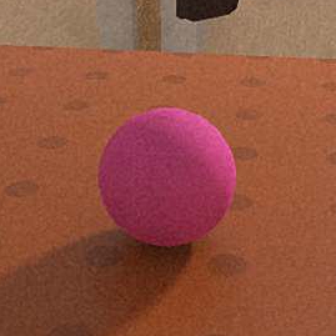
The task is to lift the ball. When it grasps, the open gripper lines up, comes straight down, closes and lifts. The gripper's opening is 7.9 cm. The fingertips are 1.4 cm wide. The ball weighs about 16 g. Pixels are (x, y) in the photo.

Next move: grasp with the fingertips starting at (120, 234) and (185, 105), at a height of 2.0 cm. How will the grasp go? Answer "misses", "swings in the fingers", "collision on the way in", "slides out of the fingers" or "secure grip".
secure grip
